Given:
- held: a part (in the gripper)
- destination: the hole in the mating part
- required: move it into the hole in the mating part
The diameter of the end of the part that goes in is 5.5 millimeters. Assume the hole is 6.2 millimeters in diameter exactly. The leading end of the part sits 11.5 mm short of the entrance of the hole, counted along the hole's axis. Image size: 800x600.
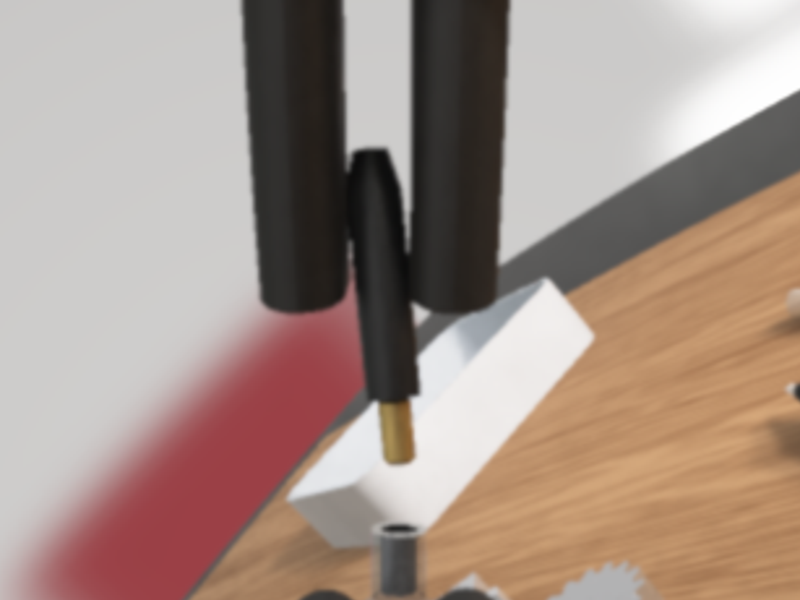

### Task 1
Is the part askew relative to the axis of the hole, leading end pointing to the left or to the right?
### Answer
Right

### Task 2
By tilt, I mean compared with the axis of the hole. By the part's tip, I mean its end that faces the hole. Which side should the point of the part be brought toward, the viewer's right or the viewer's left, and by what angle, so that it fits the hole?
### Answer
The viewer's left, 6°

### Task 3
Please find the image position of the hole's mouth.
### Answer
(399, 529)

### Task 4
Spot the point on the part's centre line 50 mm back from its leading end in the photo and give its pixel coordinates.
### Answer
(370, 157)

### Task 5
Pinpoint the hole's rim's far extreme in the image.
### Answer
(399, 524)

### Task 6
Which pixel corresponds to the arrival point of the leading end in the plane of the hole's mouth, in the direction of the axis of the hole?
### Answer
(399, 531)

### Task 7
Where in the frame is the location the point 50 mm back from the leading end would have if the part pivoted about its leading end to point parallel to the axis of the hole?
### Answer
(403, 156)
